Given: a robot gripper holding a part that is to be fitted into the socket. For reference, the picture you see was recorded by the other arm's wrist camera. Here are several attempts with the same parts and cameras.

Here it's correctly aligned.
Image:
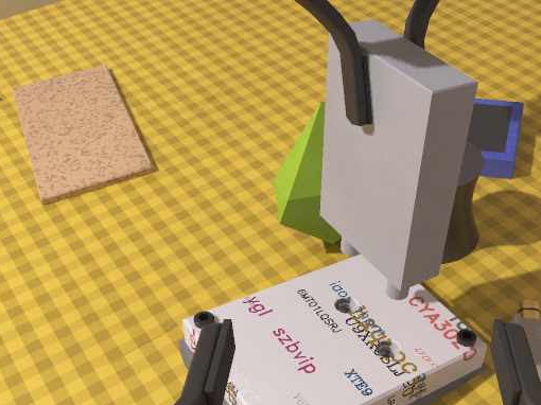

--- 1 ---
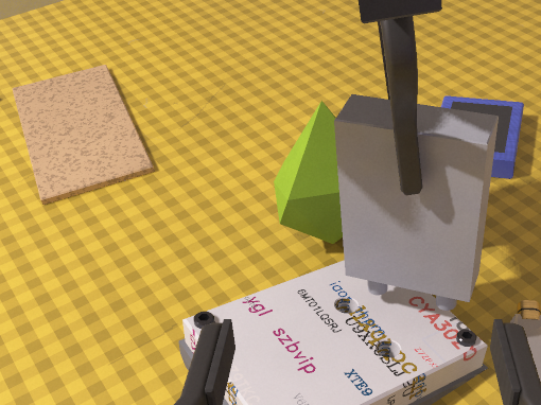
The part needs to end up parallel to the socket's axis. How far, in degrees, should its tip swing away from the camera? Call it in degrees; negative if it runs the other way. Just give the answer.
-6

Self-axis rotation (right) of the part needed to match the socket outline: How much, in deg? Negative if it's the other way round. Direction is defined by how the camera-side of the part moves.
-36
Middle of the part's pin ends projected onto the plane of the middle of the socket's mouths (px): [409, 308]
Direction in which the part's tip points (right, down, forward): [0.03, 0.67, 0.74]

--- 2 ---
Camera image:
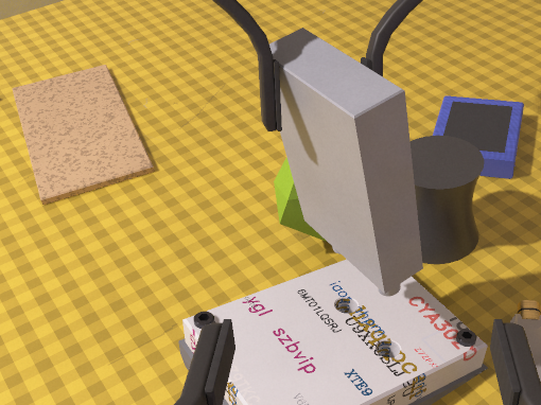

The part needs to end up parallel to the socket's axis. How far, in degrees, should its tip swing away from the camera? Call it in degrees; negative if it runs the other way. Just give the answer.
-9

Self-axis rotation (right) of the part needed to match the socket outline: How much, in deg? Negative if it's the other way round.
-1
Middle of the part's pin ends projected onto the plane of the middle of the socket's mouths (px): [359, 322]
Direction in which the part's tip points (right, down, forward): [0.14, 0.62, 0.77]

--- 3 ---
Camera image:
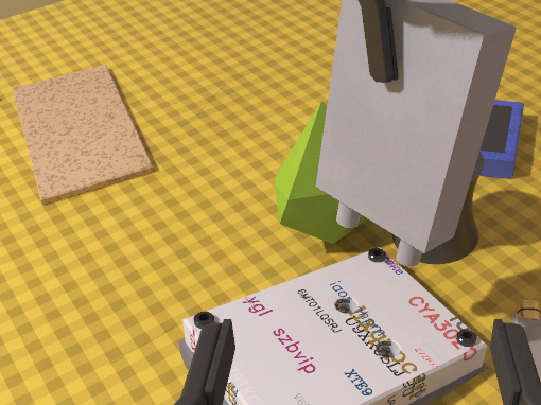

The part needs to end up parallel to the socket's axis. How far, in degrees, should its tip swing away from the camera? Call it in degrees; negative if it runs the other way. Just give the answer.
4

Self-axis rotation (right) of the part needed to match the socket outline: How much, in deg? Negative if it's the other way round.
-13
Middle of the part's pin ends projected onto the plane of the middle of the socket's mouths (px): [366, 325]
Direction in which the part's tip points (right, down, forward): [-0.17, 0.76, 0.63]

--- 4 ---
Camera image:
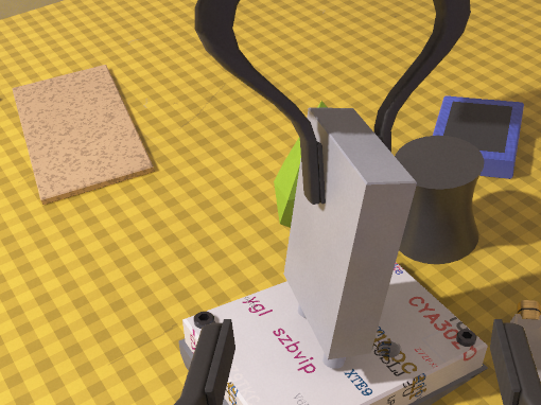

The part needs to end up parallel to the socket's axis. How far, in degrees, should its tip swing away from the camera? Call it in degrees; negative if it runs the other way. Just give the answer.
4

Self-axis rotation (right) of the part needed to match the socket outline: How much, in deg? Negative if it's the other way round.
13
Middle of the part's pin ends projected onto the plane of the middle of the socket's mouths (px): [319, 338]
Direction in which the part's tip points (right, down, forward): [-0.19, 0.76, 0.62]

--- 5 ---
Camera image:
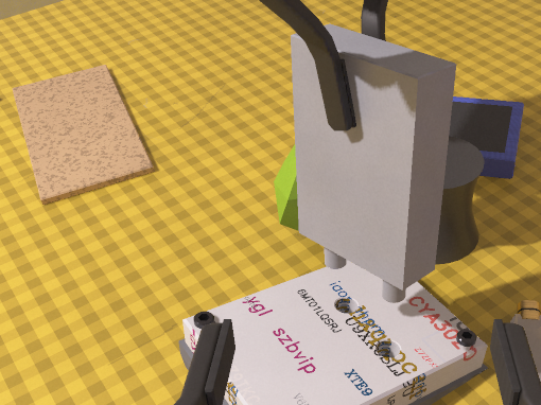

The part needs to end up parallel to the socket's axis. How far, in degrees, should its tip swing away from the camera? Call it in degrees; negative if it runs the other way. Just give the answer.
4

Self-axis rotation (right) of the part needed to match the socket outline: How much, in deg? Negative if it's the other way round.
-11
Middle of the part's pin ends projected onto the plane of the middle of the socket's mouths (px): [357, 337]
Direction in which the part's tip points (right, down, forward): [-0.02, 0.78, 0.63]

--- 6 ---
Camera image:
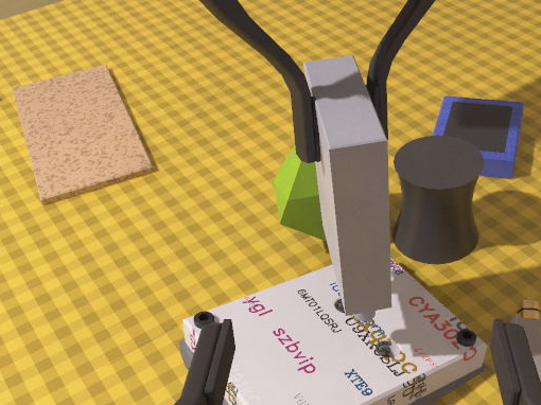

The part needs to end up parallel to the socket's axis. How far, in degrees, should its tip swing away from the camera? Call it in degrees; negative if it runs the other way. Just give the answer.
-6

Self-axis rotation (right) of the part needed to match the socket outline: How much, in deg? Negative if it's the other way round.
24
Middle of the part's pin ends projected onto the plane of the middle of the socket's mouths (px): [354, 315]
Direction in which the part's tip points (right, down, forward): [0.05, 0.66, 0.75]

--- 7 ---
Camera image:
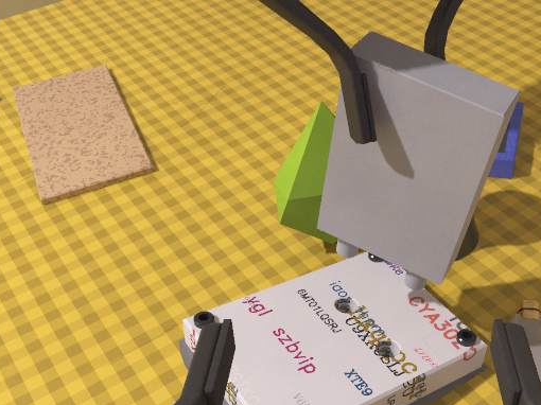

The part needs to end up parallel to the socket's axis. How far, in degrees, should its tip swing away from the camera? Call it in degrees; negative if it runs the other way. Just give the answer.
-6

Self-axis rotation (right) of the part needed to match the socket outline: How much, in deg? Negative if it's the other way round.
-30
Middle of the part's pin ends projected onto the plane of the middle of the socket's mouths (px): [373, 316]
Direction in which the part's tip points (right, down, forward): [-0.17, 0.64, 0.75]
